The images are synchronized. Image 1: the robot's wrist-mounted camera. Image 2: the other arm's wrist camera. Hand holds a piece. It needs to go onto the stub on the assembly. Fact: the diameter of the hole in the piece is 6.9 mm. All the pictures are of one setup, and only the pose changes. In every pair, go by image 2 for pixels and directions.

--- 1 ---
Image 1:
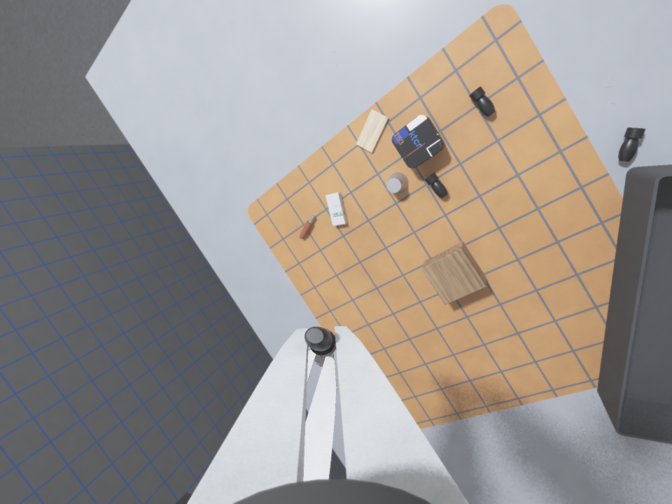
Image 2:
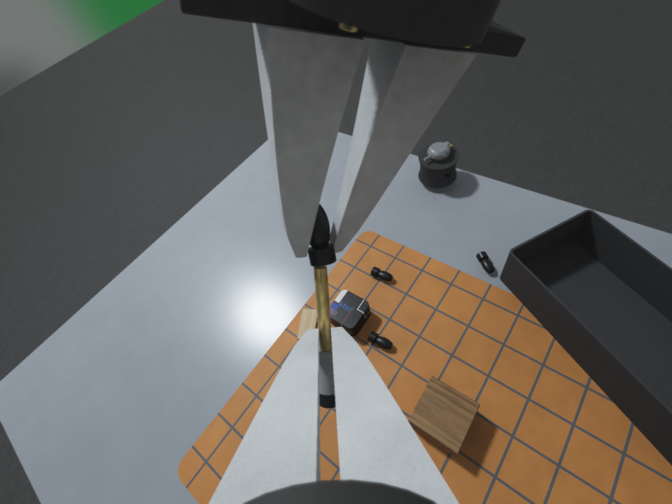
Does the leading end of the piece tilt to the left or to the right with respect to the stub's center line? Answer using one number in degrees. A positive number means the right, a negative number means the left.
7

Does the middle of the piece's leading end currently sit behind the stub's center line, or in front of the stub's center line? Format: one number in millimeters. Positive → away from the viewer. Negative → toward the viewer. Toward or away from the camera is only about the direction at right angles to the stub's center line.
0.6

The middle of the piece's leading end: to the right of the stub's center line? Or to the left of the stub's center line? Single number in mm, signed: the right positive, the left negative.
1.8

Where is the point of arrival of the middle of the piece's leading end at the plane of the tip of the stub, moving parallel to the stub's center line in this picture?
[323, 265]

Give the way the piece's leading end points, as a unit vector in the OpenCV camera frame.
[0.18, 0.96, 0.21]

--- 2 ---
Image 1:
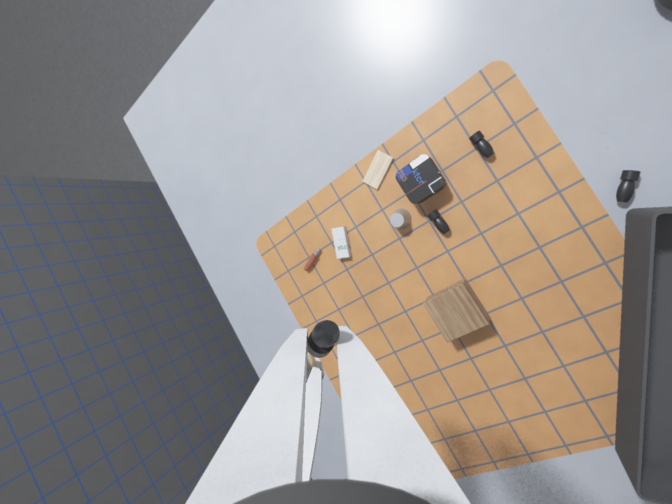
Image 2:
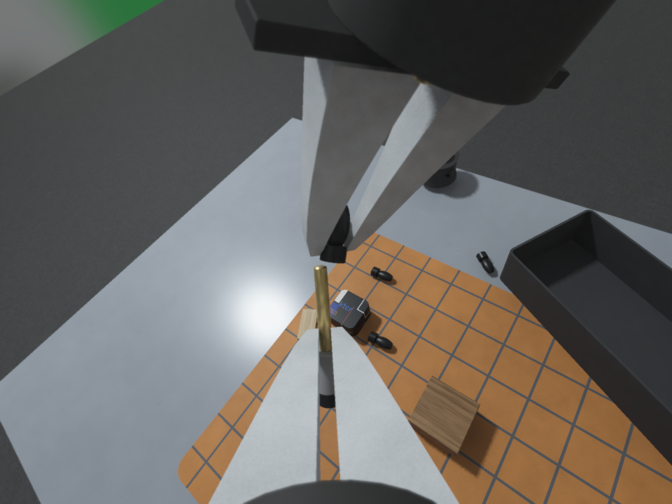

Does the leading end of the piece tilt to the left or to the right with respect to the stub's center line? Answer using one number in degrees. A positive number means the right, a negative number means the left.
-11

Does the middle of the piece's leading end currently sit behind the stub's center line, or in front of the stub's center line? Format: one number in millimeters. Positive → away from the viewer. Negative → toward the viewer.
2.6

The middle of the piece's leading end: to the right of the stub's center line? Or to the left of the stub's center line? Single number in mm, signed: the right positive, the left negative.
6.2

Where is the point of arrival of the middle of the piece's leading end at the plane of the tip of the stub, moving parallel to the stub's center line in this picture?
[332, 264]

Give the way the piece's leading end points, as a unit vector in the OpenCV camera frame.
[-0.13, 0.99, 0.09]

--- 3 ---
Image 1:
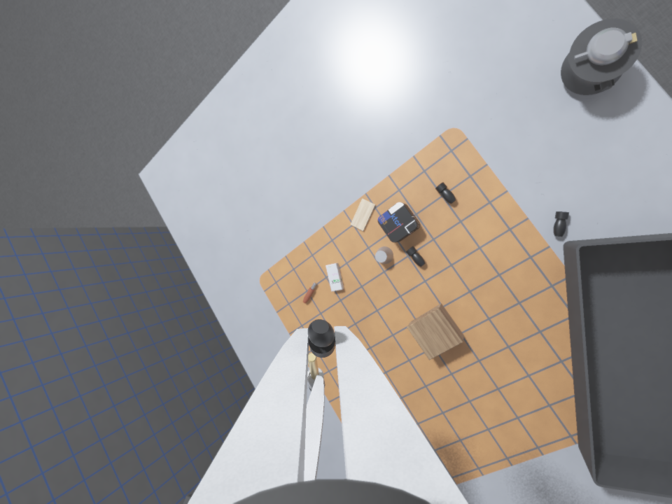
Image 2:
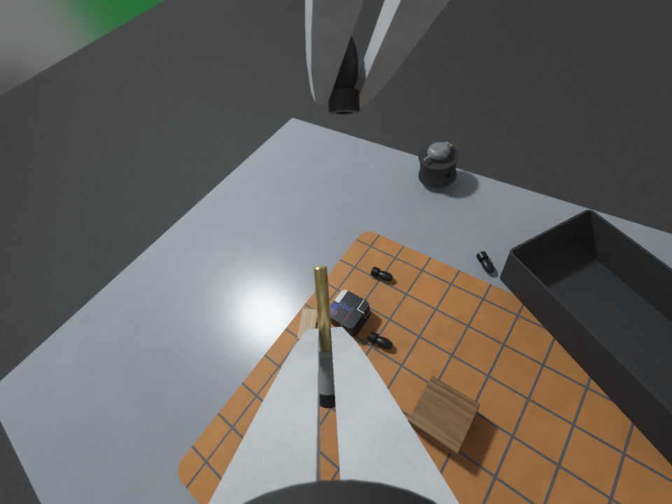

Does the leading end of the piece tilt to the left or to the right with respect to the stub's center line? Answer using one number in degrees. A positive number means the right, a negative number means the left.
-2

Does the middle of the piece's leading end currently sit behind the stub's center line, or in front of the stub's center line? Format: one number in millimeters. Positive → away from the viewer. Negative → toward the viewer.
-12.3

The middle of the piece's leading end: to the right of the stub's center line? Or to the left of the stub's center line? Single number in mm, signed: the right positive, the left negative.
15.4

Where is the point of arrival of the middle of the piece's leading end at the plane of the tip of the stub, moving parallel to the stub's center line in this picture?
[353, 269]

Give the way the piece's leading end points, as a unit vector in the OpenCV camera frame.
[0.03, 0.97, 0.24]

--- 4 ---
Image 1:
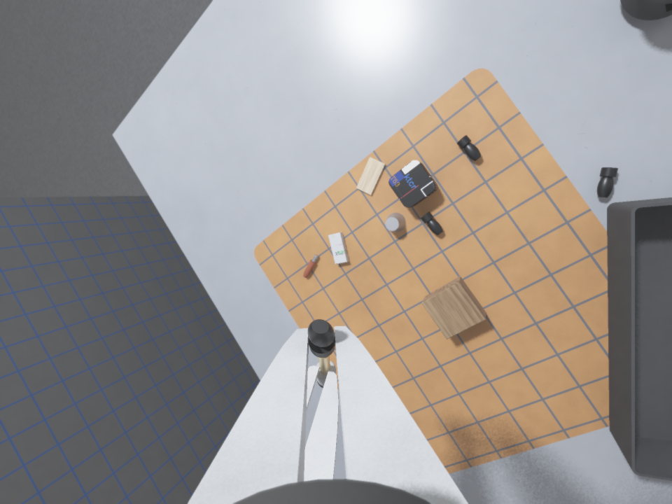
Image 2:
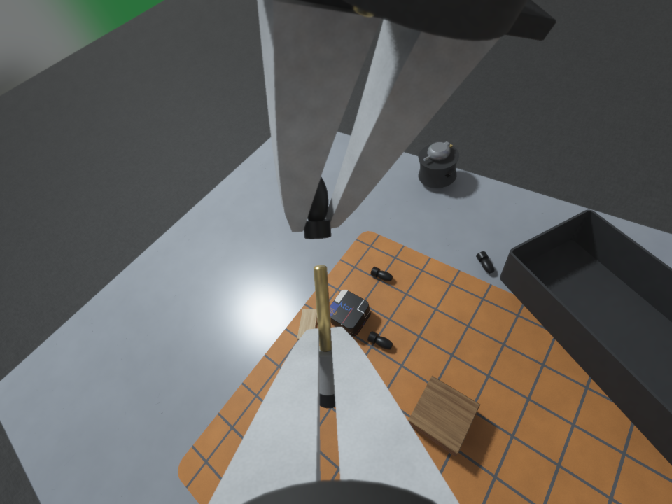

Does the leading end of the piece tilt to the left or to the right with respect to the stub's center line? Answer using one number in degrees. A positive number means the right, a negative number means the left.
0

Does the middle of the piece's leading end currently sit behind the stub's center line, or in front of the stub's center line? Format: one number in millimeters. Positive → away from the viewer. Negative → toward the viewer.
0.0

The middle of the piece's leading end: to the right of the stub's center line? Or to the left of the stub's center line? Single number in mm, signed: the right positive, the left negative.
0.0

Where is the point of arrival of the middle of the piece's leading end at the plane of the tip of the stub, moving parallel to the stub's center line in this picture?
[320, 266]

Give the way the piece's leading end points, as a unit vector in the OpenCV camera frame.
[0.06, 0.98, 0.16]

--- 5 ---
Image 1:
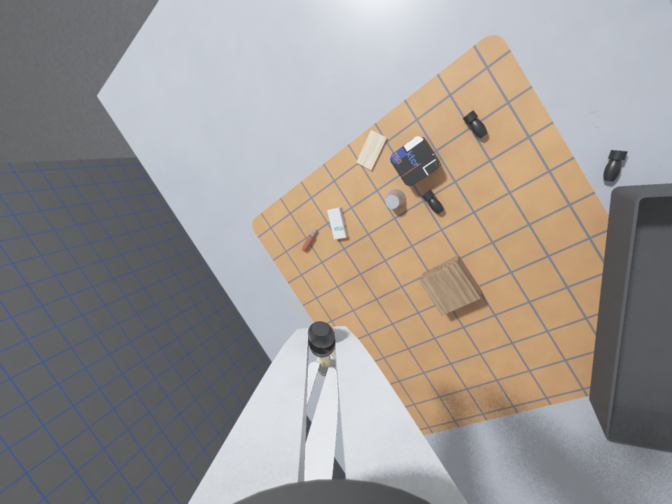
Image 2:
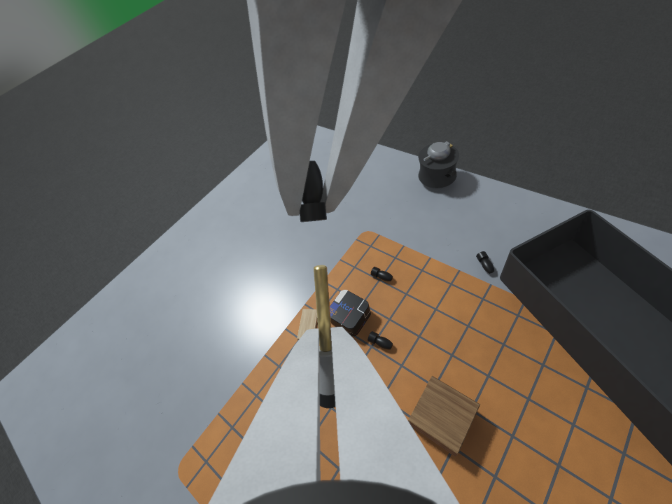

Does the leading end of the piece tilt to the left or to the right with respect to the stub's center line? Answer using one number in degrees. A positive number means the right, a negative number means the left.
2

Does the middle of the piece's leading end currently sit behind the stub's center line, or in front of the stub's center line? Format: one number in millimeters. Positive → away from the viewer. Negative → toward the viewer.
3.1

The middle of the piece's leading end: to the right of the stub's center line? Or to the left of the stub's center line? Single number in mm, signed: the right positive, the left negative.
-1.5

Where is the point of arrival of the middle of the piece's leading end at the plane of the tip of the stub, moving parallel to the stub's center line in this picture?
[317, 265]

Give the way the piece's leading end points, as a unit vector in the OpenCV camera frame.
[0.10, 0.99, 0.07]
